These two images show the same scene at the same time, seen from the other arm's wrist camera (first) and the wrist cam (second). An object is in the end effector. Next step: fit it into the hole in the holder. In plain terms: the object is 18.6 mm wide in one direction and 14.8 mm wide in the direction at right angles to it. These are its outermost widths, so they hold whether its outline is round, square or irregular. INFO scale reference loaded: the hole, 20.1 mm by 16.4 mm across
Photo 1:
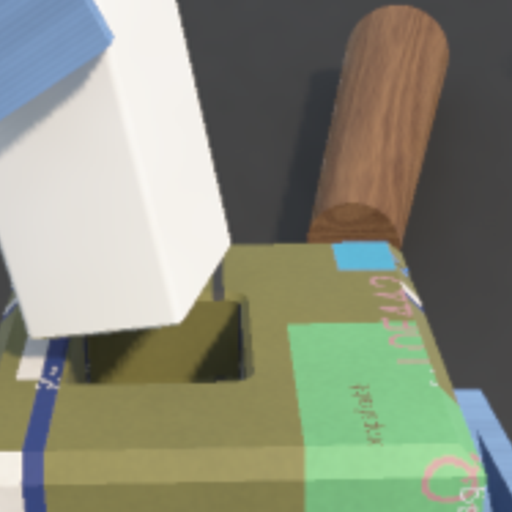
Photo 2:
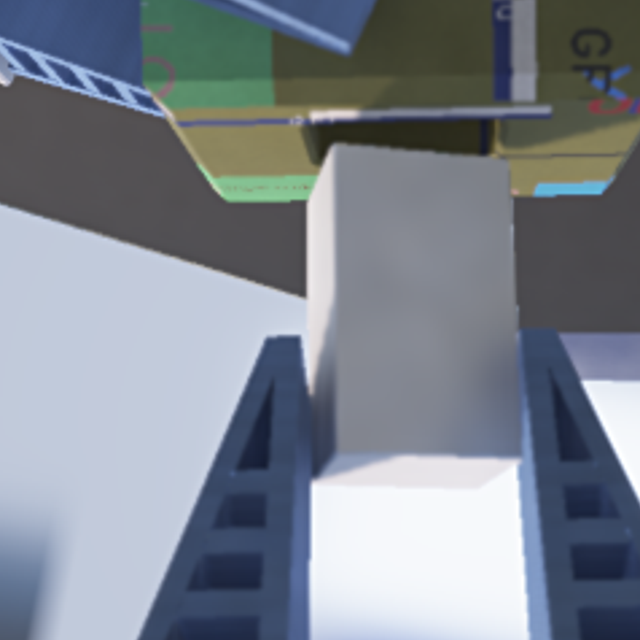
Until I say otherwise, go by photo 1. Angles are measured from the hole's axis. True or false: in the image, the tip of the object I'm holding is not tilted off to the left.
True

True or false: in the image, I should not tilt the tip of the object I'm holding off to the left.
False

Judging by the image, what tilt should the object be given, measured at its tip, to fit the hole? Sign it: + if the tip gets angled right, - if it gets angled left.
-12°

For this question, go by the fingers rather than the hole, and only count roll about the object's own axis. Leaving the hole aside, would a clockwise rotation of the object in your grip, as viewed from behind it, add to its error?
Yes

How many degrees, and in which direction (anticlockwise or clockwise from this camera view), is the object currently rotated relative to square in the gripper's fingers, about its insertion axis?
15°, clockwise

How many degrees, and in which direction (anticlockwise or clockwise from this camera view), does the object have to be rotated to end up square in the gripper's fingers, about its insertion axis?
15°, anticlockwise

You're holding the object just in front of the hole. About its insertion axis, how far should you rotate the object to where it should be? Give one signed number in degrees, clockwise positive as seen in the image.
-15°

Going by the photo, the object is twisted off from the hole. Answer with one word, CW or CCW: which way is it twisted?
CW

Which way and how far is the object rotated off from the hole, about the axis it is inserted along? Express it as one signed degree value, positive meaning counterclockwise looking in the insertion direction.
-15°

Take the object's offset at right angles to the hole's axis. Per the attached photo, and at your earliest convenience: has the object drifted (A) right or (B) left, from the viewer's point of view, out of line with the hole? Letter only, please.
B

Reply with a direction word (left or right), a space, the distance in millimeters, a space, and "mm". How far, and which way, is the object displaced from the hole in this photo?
left 2.1 mm
